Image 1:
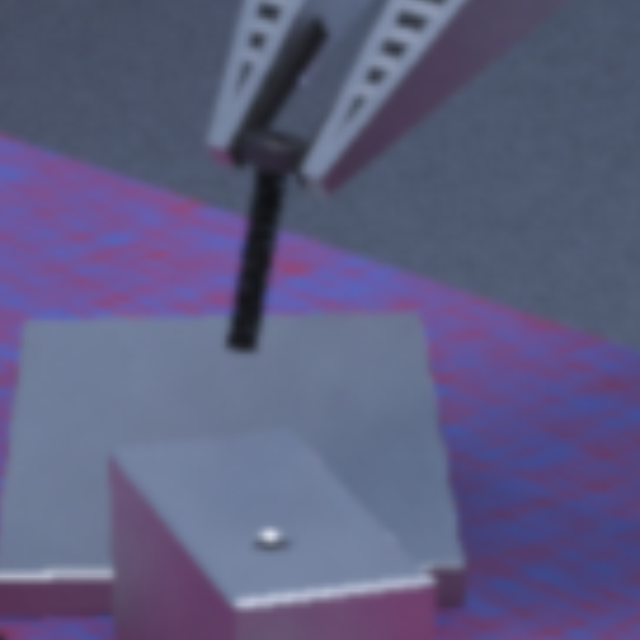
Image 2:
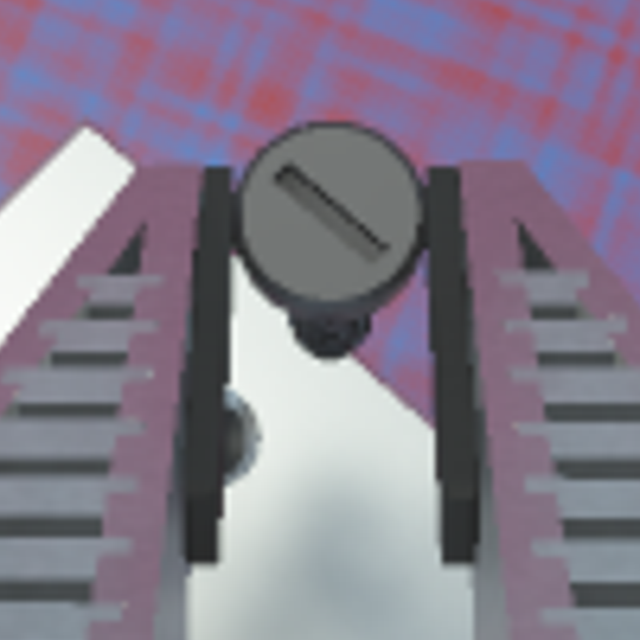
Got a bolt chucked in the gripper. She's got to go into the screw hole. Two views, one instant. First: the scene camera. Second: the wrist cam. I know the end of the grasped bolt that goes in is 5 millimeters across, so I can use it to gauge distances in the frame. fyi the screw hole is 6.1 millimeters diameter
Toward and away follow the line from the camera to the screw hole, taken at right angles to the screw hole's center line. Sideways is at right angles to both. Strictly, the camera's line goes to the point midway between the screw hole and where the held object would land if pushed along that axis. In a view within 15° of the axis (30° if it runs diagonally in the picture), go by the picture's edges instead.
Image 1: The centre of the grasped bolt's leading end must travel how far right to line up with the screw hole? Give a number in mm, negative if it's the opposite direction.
4
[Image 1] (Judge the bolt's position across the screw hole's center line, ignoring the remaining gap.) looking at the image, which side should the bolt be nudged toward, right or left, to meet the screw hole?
right
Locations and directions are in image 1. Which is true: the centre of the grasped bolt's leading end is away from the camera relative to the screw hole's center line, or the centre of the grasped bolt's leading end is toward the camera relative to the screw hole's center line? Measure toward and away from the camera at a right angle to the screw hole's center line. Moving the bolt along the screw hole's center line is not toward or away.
away
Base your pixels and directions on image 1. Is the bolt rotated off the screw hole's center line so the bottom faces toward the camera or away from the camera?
toward
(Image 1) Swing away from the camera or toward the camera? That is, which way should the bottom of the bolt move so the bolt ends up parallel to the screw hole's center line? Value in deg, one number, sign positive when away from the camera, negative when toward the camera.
2
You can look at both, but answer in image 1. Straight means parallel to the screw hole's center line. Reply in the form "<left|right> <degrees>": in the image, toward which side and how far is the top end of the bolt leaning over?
right 11
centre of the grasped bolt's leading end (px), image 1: (240, 348)
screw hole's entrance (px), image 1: (271, 540)
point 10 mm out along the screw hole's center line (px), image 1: (270, 475)
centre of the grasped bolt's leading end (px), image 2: (329, 320)
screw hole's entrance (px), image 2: (205, 435)
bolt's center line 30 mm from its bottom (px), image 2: (329, 219)
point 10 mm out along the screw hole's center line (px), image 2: (220, 397)
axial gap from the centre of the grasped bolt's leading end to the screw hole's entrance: 28 mm
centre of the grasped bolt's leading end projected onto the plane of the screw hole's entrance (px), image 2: (272, 440)
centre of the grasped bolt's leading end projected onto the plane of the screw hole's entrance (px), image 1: (244, 534)
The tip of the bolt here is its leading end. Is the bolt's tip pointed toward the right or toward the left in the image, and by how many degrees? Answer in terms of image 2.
Toward the right, 4°
